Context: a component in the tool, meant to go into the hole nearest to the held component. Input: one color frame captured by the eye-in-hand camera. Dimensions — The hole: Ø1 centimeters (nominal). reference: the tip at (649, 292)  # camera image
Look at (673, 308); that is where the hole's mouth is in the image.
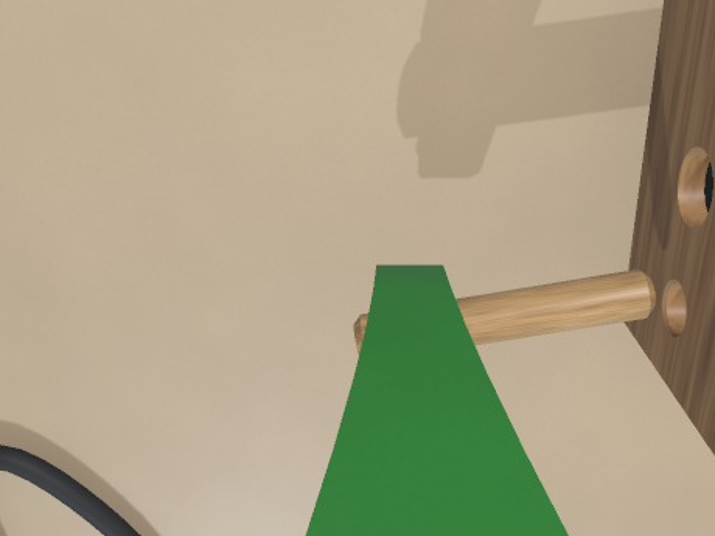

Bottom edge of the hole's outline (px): (674, 334)
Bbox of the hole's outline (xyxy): [663, 282, 684, 334]
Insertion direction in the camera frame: [1.00, -0.05, -0.01]
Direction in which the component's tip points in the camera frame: [0.99, -0.16, -0.05]
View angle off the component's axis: 71°
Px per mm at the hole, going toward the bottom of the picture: 5.2
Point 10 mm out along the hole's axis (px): (621, 310)
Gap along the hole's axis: 3.9 mm
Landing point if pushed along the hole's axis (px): (669, 291)
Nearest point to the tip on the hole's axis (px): (653, 309)

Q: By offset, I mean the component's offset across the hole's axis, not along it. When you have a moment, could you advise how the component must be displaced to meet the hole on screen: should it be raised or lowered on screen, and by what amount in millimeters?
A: Lowered, 3.3 mm

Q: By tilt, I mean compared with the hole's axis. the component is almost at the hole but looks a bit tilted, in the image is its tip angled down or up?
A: its tip is angled up.

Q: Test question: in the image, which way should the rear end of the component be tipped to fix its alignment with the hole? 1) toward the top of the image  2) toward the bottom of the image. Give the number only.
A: 1

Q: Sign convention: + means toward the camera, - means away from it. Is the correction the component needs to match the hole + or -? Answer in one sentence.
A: The correction is +.

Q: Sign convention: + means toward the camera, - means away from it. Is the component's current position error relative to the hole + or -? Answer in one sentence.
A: The error is -.
